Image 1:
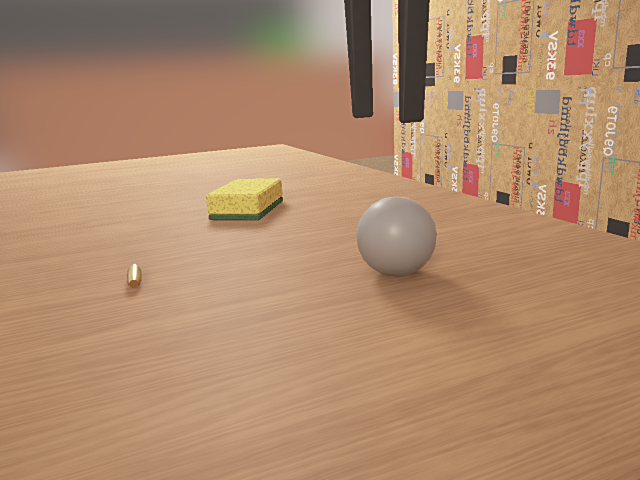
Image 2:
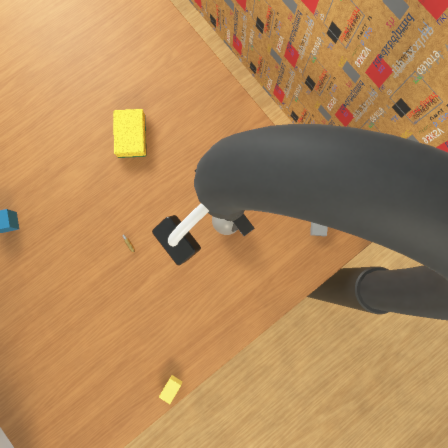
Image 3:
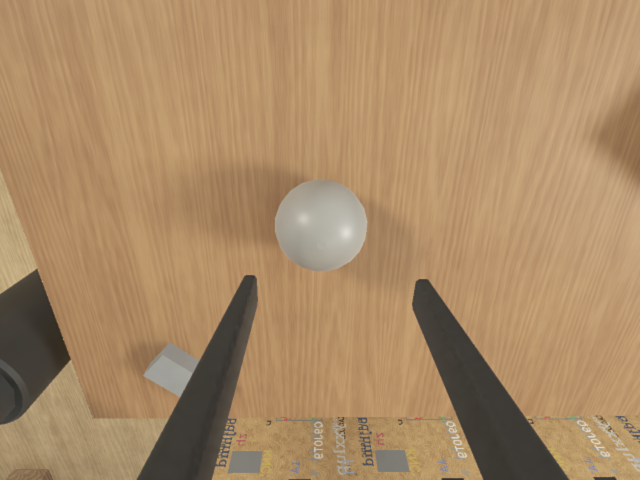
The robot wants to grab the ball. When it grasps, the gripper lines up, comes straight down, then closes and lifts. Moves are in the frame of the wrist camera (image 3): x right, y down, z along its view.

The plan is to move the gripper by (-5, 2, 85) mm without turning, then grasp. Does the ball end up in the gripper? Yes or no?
No

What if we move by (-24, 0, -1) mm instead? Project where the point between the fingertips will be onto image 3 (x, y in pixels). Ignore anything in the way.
(276, 291)

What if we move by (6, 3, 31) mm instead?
(345, 288)
